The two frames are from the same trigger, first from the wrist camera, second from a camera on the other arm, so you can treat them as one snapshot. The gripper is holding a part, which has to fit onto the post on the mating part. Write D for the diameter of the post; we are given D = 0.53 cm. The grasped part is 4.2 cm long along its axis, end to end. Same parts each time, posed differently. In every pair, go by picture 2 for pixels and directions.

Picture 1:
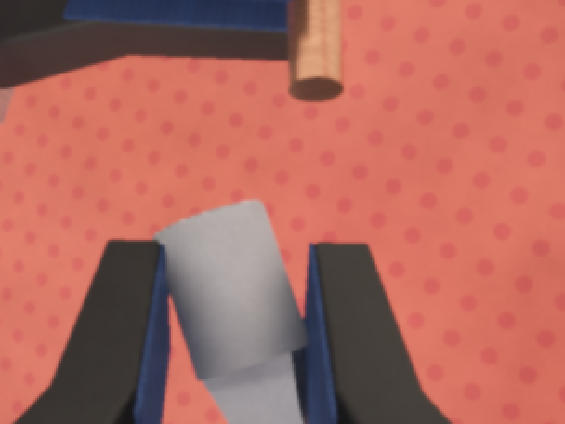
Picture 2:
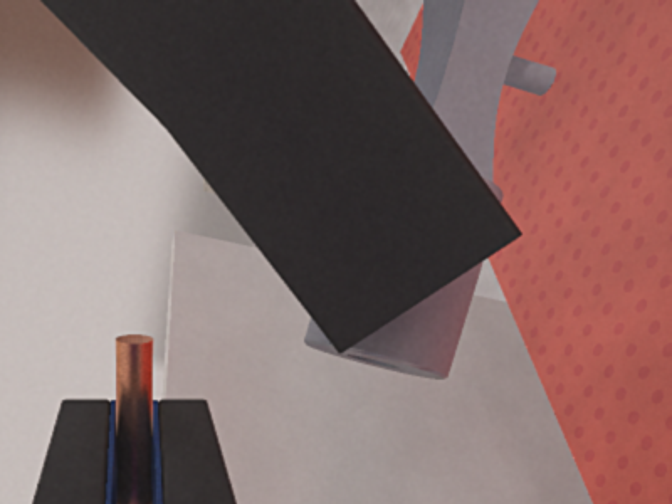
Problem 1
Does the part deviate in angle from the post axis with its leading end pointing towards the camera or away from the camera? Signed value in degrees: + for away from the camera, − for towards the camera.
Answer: -17

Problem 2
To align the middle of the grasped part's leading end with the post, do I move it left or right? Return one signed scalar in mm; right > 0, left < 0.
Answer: -29.3
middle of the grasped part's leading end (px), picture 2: (372, 361)
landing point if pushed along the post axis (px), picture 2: (370, 386)

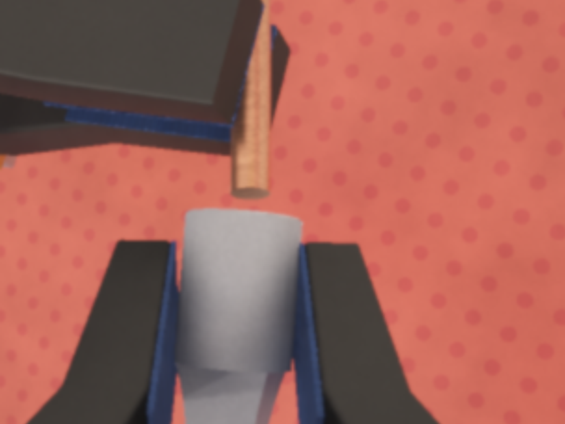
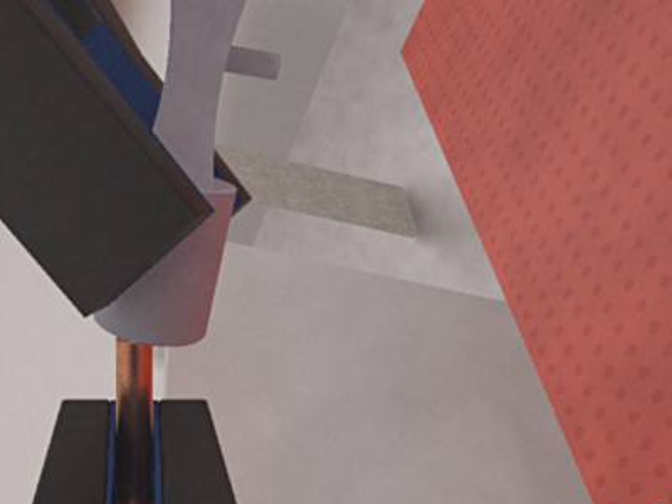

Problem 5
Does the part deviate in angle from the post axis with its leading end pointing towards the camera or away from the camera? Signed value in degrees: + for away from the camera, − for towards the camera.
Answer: 7

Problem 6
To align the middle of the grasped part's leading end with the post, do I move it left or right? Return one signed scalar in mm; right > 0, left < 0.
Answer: -2.1
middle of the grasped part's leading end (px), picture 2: (149, 324)
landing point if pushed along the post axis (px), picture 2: (149, 341)

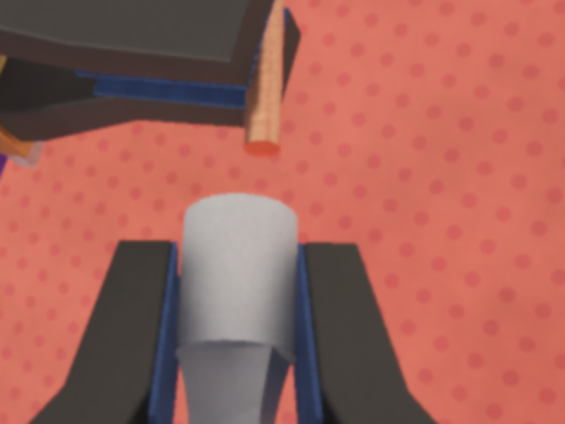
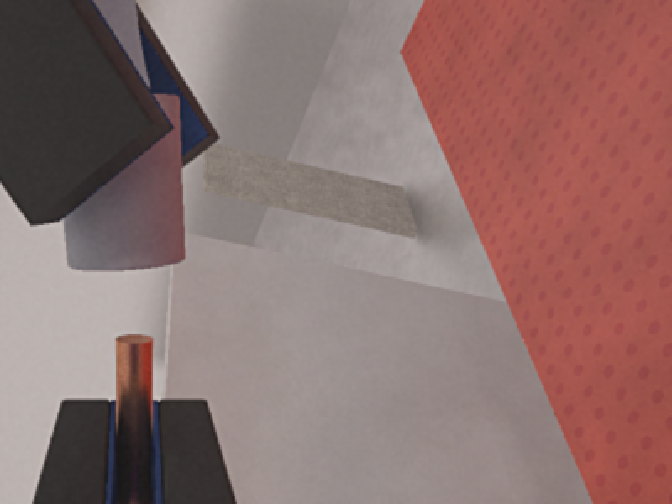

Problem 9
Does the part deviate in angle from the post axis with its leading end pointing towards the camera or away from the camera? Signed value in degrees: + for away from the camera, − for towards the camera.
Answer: -1

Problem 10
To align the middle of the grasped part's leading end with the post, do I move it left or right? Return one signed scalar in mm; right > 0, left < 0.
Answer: 1.1
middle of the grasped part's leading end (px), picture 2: (126, 262)
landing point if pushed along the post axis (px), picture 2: (126, 343)

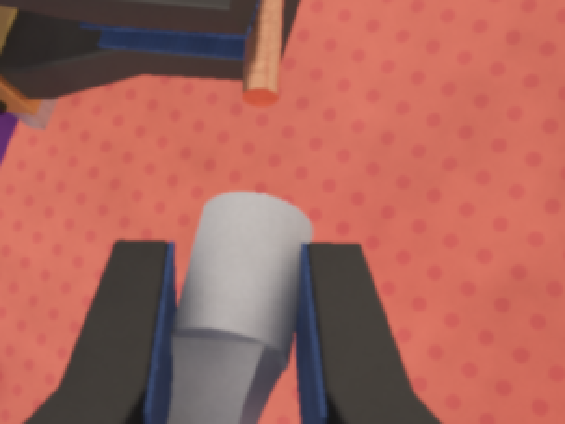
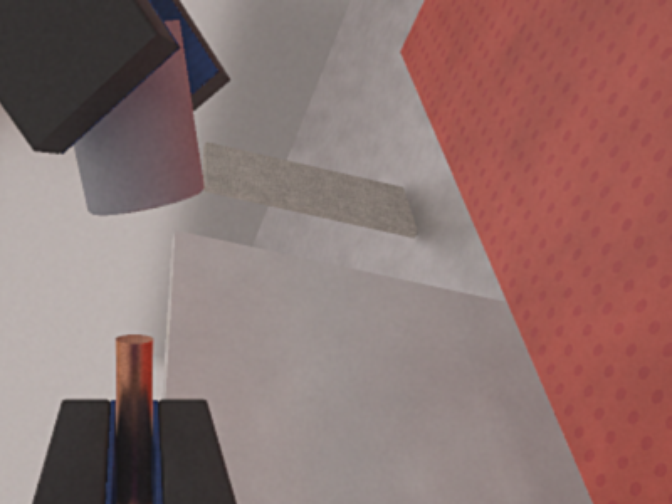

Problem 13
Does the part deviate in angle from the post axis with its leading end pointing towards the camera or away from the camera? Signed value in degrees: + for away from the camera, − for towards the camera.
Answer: 5

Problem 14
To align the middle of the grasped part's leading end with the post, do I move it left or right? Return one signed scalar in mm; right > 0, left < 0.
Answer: -1.5
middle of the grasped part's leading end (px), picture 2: (146, 200)
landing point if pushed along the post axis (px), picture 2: (145, 338)

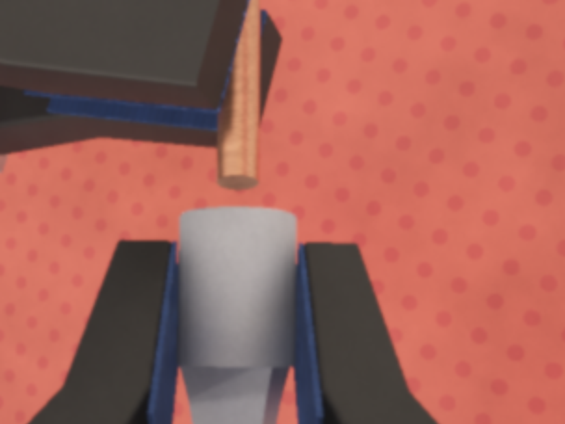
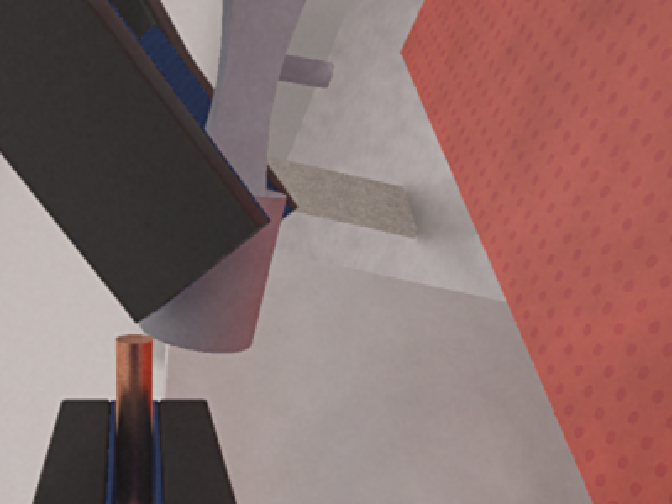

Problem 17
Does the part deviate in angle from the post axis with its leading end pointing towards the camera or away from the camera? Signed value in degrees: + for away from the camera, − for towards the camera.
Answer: 3

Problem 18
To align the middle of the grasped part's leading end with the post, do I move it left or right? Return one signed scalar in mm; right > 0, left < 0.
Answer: -8.3
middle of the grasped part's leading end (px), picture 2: (194, 334)
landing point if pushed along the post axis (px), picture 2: (194, 344)

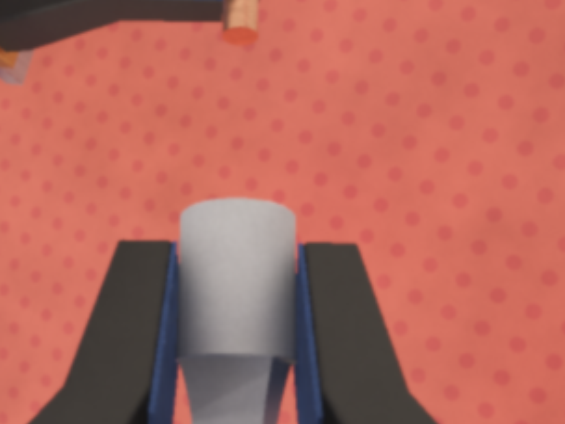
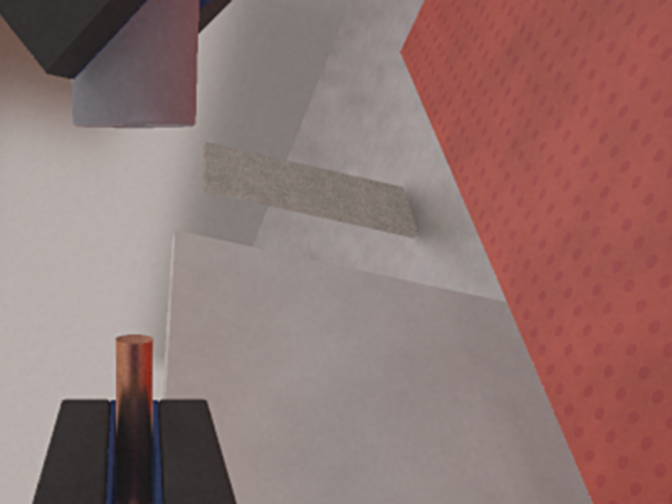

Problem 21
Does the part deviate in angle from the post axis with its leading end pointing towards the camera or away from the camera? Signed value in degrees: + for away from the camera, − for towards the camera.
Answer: 0

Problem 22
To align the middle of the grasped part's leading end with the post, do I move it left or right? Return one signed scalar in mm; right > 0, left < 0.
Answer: 0.0
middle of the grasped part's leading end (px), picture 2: (134, 126)
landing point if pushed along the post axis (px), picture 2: (134, 338)
